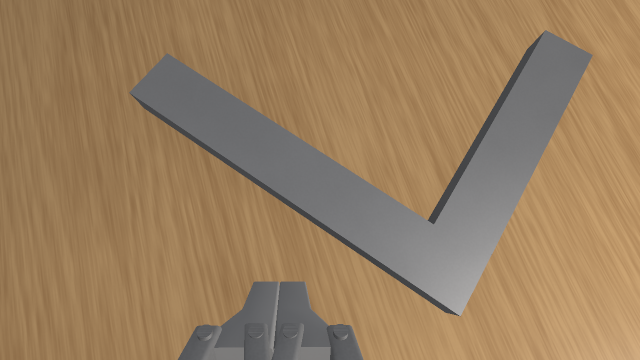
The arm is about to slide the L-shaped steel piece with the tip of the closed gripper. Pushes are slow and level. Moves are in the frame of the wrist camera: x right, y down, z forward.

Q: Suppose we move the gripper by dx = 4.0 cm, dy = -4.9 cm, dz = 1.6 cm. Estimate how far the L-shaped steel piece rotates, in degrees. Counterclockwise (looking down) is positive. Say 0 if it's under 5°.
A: 0
